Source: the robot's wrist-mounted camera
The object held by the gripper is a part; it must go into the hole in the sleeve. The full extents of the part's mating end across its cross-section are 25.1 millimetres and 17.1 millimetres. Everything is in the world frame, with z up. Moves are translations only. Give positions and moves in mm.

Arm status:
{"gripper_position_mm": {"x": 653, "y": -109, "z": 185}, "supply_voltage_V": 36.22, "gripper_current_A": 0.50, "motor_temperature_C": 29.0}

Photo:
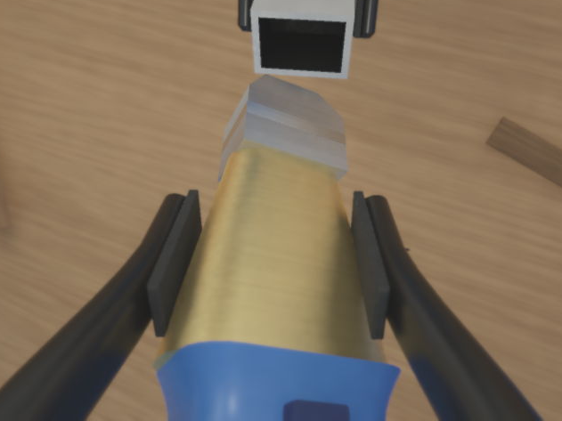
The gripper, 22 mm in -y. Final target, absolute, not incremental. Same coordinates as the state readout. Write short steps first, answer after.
Now at {"x": 653, "y": -109, "z": 185}
Move by {"x": 0, "y": -22, "z": 0}
x: 653 + 0 = 653
y: -109 - 22 = -131
z: 185 + 0 = 185
=> {"x": 653, "y": -131, "z": 185}
